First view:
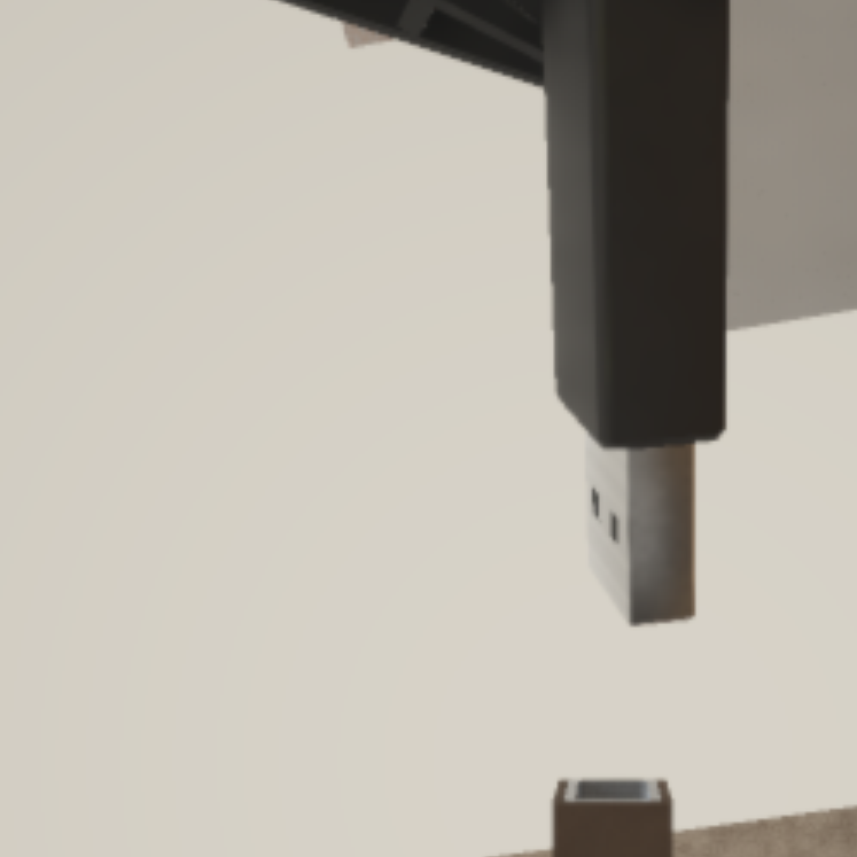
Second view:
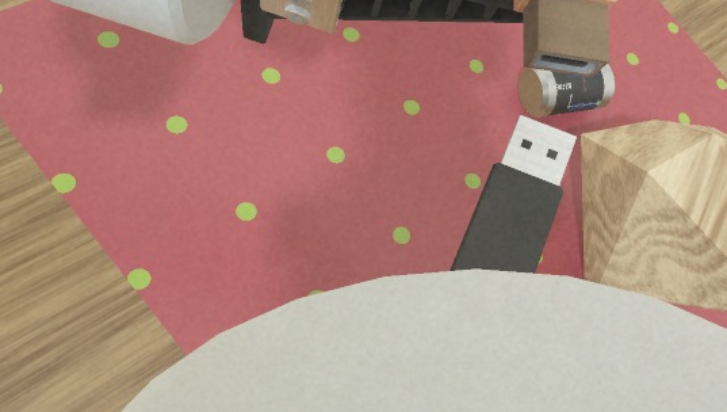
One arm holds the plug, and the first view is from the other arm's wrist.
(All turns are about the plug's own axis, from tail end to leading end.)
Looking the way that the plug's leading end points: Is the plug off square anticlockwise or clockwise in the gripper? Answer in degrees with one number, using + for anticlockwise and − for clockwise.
-5.6
